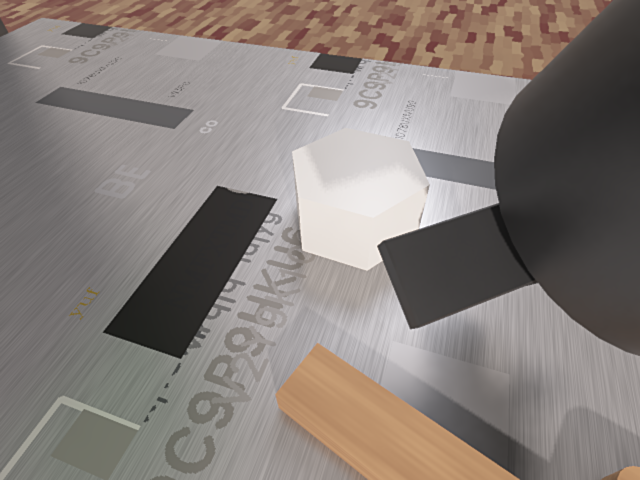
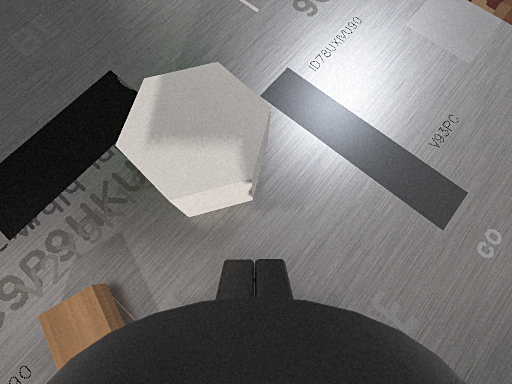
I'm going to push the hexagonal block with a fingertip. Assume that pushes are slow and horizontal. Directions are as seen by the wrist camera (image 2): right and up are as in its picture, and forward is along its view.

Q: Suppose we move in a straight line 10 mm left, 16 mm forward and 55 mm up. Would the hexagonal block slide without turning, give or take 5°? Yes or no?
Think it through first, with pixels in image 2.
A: The push goes from [254, 279] to [234, 155].
In image 2, it goes mostly up.
The center of mass is at [202, 144]. Projected to the push's height, it's at [199, 137].
The push's line passes right of the center of mass.
Pushing up, right of the center of mass, turns it counterclockwise.
Answer: No

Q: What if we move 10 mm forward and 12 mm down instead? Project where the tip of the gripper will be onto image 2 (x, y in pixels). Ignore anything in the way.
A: [254, 298]

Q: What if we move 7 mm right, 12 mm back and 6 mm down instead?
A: [272, 304]

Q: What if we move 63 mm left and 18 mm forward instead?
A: [126, 267]

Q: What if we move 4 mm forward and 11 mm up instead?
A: [254, 250]

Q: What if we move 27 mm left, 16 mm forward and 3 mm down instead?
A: [200, 275]

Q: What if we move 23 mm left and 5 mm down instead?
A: [200, 291]
